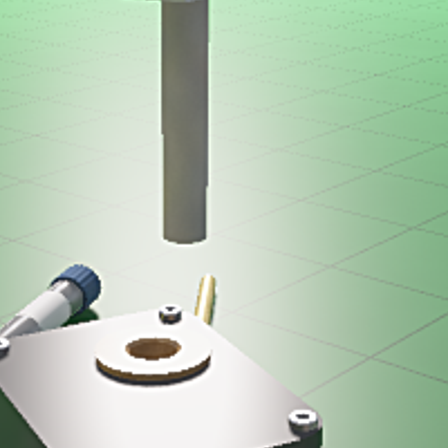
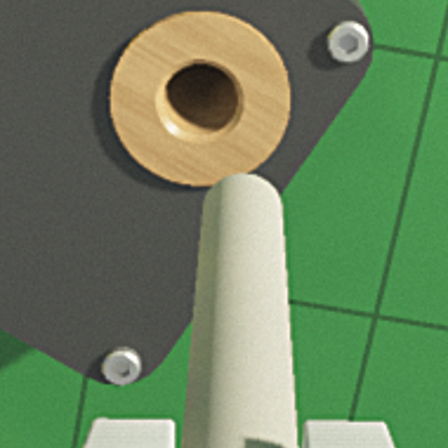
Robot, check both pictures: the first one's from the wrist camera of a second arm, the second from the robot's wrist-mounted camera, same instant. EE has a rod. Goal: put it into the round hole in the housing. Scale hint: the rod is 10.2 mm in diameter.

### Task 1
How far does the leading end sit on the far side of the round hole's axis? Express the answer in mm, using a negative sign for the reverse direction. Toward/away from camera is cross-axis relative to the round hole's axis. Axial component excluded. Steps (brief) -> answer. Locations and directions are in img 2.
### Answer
Img 2: leading end at [242, 210], round hole at [200, 101]
Img 1: leading end at [185, 236], round hole at [152, 348]
Let g be the gap along the axis, d the offset away from img 2's camera, and s the offset to the right in img 2
s ≈ 6.6 mm
In img 2 it looks 13.3 mm out along the axis: 0.33 g + 0.94 d - 0.06 s = 13.3
In img 1 it looks 25.3 mm out along the axis: 0.91 g - 0.25 d + 0.33 s = 25.3
Solving: g = 26.8 mm, d = 5.2 mm
Final answer: 5.2
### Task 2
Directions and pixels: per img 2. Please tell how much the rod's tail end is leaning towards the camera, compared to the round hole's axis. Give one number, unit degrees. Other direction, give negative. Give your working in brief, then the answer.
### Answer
If it were straight, the rod would be seen about 25° from end-on
It's seen about 26° from end-on
Its tail end leans 26 - 25 = 1° away from the camera, so its leading end points towards the camera
Final answer: -1
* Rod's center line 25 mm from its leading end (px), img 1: [184, 129]
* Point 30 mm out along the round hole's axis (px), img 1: [149, 227]
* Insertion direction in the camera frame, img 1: [0.01, 0.92, 0.40]
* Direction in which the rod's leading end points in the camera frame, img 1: [0.00, 0.91, 0.42]
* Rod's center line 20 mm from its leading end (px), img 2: [241, 290]
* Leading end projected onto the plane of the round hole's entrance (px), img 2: [241, 135]
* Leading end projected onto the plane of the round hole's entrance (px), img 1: [186, 343]
